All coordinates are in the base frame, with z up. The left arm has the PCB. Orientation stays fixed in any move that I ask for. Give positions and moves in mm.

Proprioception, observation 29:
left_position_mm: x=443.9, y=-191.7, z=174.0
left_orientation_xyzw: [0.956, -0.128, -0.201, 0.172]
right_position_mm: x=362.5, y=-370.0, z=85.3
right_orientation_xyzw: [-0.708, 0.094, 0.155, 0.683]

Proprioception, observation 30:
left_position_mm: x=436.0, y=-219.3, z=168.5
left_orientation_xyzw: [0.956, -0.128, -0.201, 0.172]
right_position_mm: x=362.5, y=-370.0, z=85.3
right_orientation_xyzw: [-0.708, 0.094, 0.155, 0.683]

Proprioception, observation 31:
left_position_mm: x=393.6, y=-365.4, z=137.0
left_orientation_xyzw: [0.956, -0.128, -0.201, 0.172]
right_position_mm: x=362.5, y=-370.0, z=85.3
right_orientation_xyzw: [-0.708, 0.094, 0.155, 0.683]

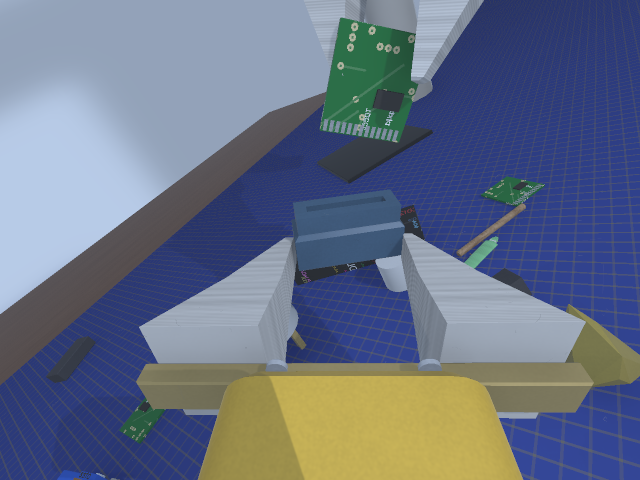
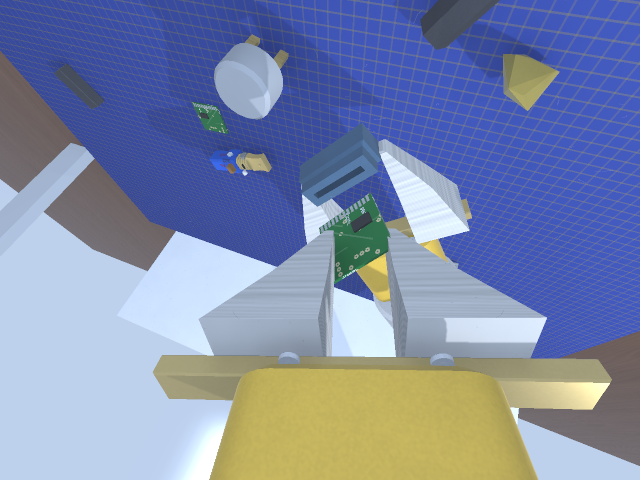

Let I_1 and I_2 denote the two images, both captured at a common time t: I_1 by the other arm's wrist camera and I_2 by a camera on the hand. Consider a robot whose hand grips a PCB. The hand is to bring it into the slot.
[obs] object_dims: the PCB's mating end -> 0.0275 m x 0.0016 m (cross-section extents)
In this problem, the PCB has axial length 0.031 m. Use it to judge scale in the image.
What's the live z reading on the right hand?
85.3
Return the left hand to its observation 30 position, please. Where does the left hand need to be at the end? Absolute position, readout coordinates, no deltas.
x=436.0, y=-219.3, z=168.5
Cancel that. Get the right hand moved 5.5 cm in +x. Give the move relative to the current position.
x=55.0, y=0.0, z=0.0
